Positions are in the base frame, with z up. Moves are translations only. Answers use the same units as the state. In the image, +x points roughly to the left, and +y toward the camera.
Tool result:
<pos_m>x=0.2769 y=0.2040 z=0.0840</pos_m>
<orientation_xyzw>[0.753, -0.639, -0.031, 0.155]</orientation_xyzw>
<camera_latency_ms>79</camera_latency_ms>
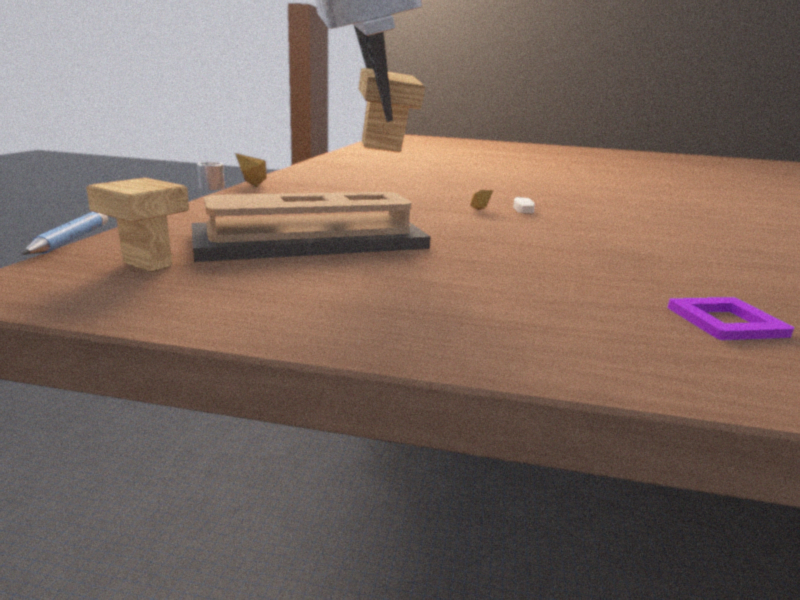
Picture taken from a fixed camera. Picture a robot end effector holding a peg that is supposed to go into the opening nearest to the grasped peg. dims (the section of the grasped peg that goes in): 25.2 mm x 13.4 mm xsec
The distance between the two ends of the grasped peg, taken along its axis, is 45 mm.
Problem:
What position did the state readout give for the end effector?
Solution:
x=0.2769 y=0.2040 z=0.0840
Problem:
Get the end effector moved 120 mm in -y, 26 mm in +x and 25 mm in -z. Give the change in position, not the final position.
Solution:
x=0.0260 y=-0.1200 z=-0.0250
